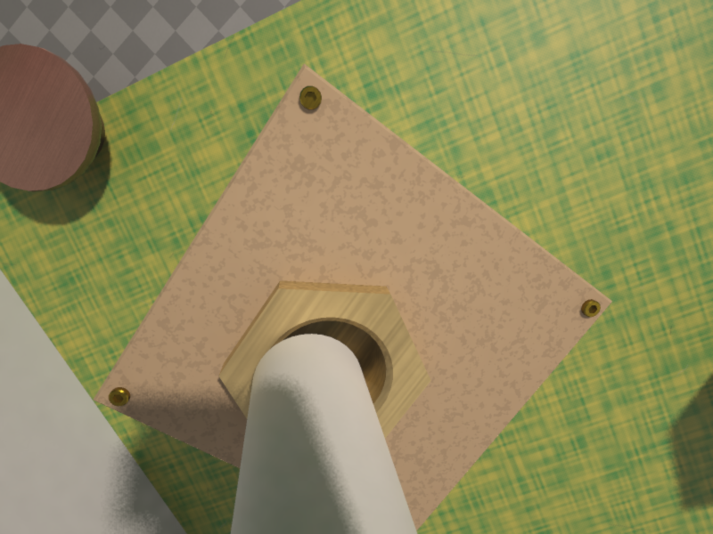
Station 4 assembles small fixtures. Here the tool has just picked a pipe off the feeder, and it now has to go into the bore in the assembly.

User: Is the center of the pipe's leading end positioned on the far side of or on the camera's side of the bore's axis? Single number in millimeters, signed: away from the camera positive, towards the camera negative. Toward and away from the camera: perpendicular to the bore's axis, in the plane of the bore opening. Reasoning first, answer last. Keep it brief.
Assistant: Tip at x=308, y=384, bore at x=328, y=378
Gap along the axis ≈ 2.0 mm
Pushed straight in, it lands at x=308, y=380
Its miss has a component of 0.3 px away from the camera
Scale that way ≈ 3.29 px/mm
Offset = 0.3 / 3.29 = 0.1 mm
So: 0.1
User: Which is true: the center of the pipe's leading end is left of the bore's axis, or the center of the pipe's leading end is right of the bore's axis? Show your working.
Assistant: Tip at x=308, y=384, bore at x=328, y=378
Gap along the axis ≈ 2.0 mm
Pushed straight in, it lands at x=308, y=380
Its miss has a component of 20.0 px left
Scale that way ≈ 3.73 px/mm
Offset = 20.0 / 3.73 = 5.4 mm
So: left
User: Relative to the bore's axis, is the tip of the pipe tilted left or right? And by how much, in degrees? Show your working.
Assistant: Tip at x=308, y=384
30 mm back along its center line: x=316, y=466
If it were straight, that would be at x=308, y=467
The difference has a component of 7.8 px right
At about 5.17 px/mm, that's 7.8 / 5.17 = 1.5 mm
Its back end leans asin(1.5 / 30) = 3° that way, so its tip points left
So: left, 3°
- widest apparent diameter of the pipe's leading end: 110 px
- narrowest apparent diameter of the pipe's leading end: 95 px
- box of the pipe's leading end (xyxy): [252, 334, 362, 430]
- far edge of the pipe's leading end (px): x=310, y=430
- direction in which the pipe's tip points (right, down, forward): [-0.16, -0.27, 0.95]
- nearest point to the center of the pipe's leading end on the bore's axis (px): x=328, y=382
